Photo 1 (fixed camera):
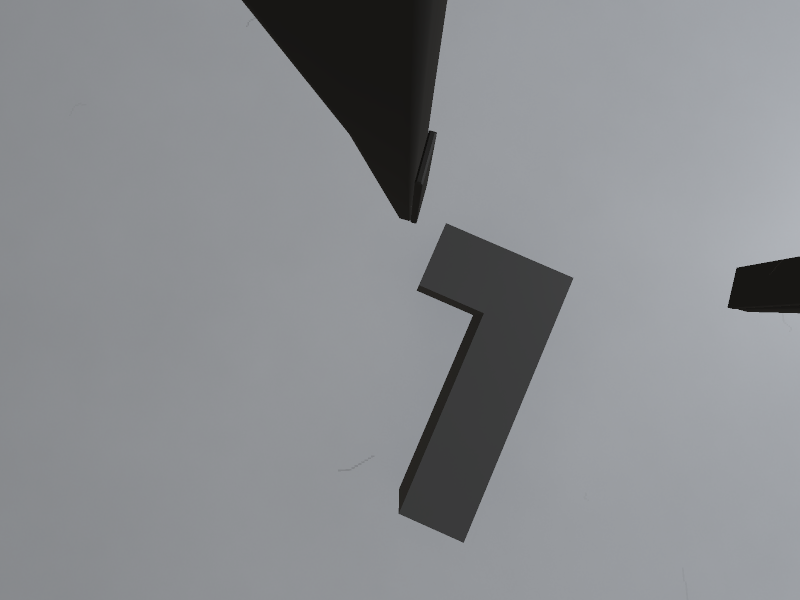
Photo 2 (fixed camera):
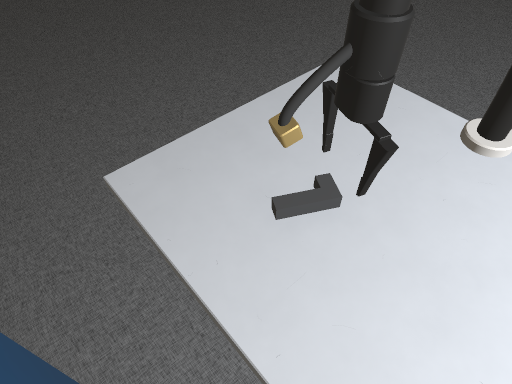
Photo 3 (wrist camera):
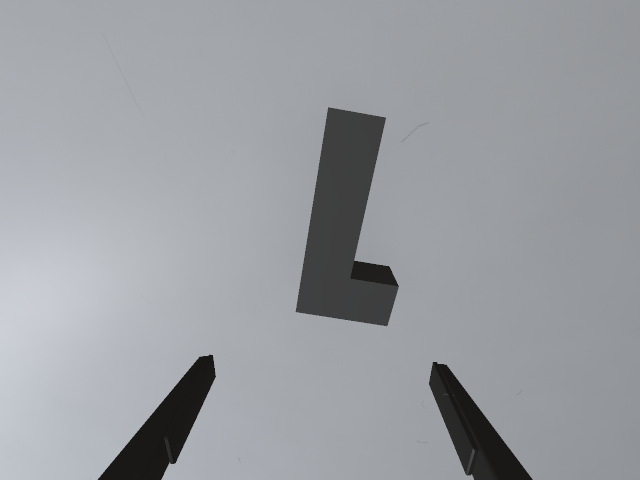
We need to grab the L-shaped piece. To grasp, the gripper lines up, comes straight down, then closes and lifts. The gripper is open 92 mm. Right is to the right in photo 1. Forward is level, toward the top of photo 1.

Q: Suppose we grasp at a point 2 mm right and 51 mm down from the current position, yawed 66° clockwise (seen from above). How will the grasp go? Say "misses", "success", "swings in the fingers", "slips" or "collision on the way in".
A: slips
